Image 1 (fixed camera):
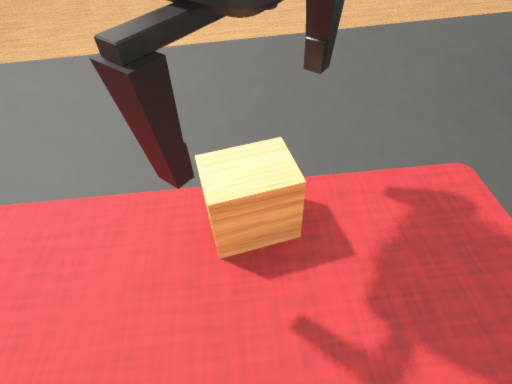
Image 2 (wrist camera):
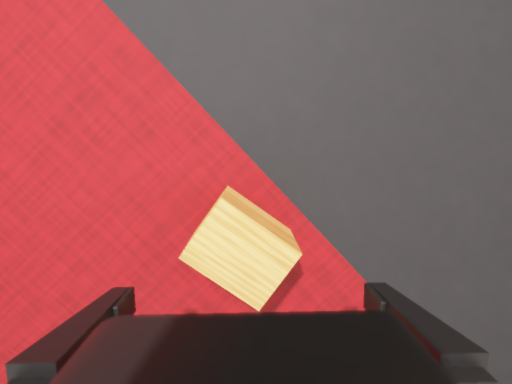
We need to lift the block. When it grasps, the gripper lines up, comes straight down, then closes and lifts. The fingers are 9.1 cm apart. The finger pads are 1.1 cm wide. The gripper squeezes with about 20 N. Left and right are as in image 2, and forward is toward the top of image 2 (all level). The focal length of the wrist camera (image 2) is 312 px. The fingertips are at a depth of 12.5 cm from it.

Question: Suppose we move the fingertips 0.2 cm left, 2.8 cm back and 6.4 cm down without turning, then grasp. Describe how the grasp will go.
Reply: A finger catches its edge, and pushes it aside.

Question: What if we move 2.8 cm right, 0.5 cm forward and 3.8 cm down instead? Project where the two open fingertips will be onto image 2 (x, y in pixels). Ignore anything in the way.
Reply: (215, 252) and (390, 250)

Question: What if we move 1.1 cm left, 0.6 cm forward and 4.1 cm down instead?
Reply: (142, 250) and (315, 247)

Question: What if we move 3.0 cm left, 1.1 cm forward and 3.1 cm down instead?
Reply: (93, 247) and (280, 244)

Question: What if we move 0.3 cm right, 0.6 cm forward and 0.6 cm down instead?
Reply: (146, 278) and (365, 274)
